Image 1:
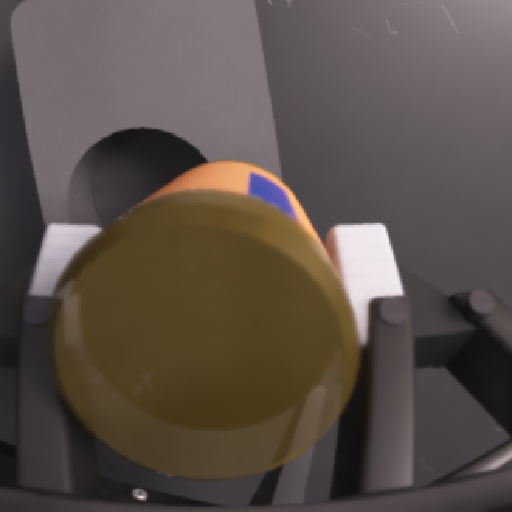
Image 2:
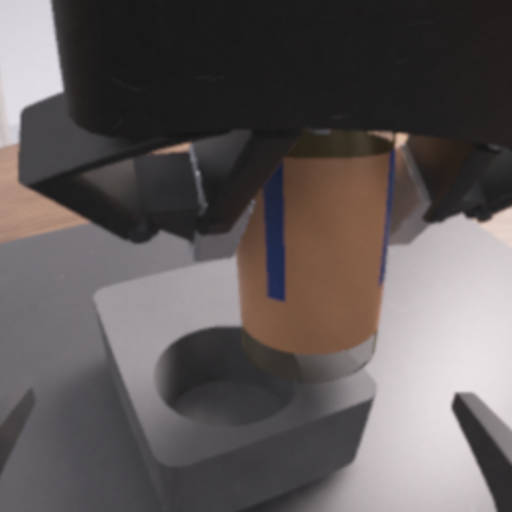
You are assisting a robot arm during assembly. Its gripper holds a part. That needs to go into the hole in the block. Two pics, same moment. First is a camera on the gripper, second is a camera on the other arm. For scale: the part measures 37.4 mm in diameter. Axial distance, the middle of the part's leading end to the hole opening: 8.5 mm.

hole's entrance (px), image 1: [143, 207]
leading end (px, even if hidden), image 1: [228, 233]
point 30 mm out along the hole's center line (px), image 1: [120, 241]
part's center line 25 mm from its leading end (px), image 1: [222, 260]
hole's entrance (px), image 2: [227, 370]
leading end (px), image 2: [309, 344]
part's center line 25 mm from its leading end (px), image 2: [311, 264]
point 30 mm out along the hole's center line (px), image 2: [227, 280]
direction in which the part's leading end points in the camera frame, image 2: [0.07, 0.77, 0.64]
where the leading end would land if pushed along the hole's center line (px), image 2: [305, 366]
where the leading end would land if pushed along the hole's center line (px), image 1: [228, 224]

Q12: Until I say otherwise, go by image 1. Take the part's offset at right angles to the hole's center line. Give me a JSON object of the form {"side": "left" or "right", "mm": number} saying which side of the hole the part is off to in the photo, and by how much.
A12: {"side": "right", "mm": 22.8}

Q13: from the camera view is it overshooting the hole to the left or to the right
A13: to the right

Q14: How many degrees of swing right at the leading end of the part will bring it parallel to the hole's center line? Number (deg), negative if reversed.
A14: -4.3

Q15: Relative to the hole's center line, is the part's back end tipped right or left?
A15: left

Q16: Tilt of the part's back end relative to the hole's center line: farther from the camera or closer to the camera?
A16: closer

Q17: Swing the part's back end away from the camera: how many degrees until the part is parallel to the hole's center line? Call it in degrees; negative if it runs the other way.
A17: 2.9

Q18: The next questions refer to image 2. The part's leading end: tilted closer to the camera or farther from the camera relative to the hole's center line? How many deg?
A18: 2.6° closer

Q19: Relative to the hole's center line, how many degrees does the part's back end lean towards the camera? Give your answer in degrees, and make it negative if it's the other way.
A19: -2.6
